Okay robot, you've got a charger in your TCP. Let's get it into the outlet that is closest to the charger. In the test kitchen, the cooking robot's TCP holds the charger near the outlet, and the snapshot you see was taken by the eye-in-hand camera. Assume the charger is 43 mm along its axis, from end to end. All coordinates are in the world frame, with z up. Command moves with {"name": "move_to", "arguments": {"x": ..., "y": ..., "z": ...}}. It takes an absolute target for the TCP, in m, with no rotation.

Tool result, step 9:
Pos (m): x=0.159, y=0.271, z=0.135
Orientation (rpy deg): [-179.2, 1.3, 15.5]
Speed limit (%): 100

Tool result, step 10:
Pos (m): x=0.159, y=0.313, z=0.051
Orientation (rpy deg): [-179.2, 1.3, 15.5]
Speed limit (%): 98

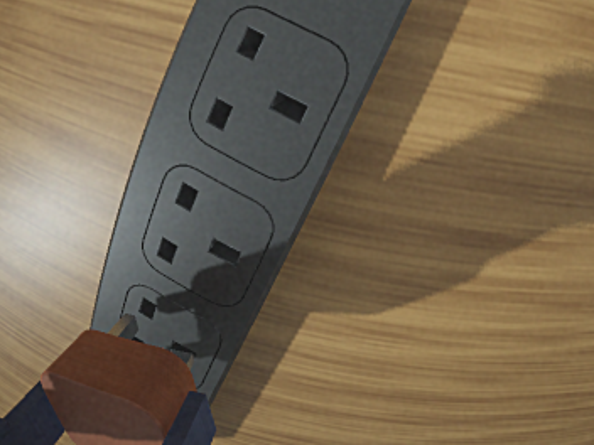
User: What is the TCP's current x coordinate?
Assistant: 0.159 m

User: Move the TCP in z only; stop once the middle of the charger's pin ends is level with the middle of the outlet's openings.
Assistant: {"name": "move_to", "arguments": {"x": 0.159, "y": 0.313, "z": 0.044}}

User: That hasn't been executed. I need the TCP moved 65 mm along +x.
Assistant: {"name": "move_to", "arguments": {"x": 0.224, "y": 0.313, "z": 0.051}}

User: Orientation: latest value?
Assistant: [-179.2, 1.3, 15.5]
